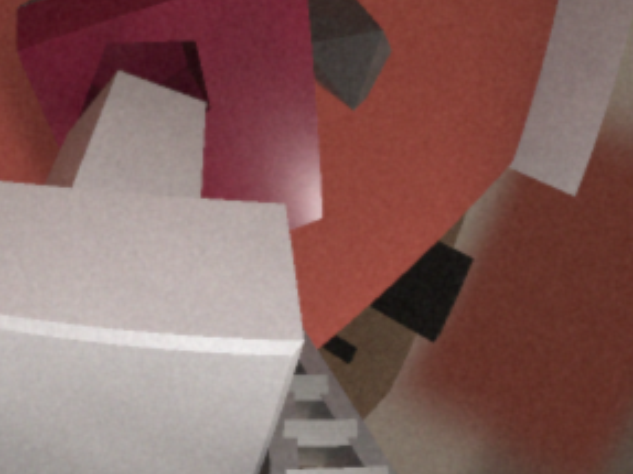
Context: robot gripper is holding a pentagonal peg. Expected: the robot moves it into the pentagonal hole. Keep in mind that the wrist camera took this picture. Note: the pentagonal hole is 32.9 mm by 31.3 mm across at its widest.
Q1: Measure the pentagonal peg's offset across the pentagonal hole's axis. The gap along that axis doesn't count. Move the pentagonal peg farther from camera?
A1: No

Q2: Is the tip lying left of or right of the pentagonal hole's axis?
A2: left

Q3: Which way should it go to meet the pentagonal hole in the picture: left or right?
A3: Right

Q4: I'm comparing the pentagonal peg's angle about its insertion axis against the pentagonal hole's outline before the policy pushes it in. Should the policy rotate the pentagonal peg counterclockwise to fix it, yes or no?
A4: Yes.

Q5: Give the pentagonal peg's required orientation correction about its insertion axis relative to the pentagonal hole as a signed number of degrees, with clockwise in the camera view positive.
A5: -16°

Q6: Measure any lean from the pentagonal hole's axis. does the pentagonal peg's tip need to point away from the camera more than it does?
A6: no

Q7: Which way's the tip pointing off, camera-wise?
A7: Away from the camera.

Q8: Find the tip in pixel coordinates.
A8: (141, 137)

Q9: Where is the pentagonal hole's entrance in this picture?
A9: (147, 95)

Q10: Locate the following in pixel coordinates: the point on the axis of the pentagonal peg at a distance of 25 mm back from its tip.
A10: (125, 204)

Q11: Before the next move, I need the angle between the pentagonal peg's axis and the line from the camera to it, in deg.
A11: 31

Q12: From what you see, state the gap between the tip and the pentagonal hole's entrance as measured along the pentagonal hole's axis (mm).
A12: 9

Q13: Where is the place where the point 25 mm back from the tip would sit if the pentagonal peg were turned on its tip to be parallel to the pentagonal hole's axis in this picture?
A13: (167, 214)

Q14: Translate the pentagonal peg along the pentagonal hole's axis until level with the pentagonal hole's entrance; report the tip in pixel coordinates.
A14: (134, 115)
